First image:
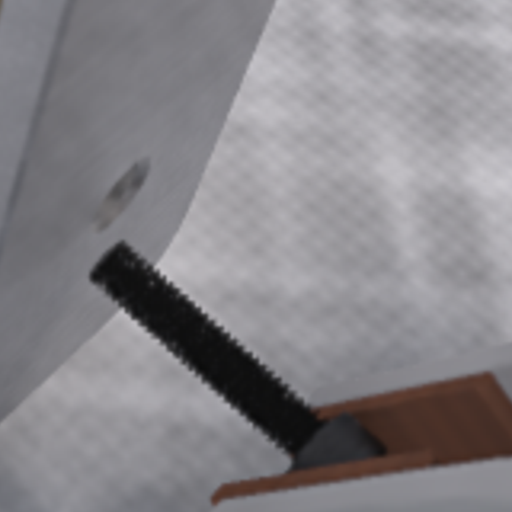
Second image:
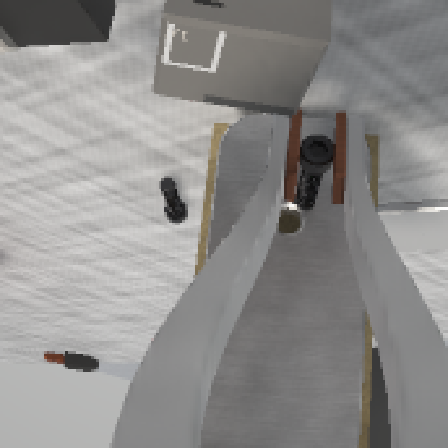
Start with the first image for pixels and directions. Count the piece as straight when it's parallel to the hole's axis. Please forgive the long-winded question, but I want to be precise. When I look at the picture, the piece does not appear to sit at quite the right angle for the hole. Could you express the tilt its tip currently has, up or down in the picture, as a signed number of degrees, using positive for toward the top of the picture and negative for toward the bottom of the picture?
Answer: +5°
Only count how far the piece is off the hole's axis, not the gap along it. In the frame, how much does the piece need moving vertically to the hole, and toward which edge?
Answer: 4.3 mm, toward the top edge
